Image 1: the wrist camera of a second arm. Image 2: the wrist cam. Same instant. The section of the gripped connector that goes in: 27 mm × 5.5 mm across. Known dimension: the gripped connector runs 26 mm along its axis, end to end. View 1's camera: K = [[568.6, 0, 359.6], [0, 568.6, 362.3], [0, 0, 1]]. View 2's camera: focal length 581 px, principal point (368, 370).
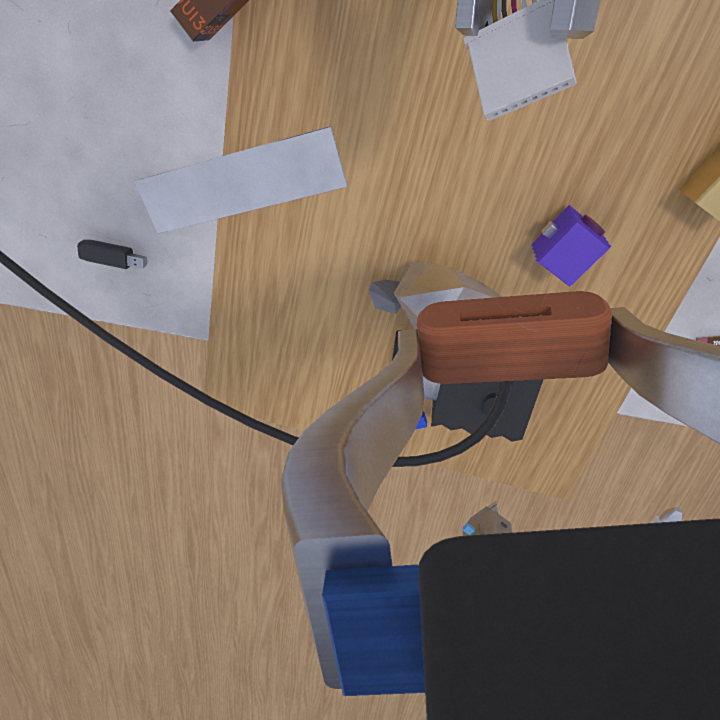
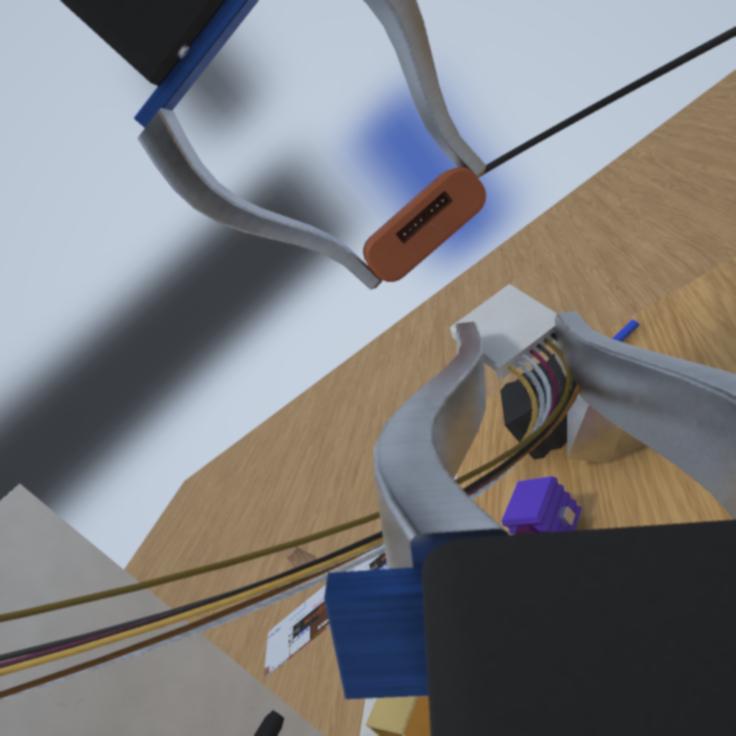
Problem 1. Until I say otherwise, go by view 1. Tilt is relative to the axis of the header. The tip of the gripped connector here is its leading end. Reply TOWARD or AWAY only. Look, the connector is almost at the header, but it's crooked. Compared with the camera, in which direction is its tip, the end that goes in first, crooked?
TOWARD
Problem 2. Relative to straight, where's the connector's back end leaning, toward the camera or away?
It's leaning away from the camera.
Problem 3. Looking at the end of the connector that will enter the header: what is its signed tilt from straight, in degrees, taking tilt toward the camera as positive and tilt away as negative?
34°
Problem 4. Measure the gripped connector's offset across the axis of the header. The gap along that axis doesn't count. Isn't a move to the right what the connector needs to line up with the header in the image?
No
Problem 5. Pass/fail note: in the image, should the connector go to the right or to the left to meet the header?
To the left
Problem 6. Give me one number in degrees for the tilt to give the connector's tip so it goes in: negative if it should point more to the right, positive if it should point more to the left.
+11°
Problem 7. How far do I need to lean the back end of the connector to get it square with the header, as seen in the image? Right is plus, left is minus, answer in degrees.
11°
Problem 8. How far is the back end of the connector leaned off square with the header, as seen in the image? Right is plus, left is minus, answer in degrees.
-11°
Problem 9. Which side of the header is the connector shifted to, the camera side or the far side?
The far side, 31.7 mm.
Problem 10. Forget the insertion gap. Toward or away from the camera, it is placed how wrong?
Too far away from the camera
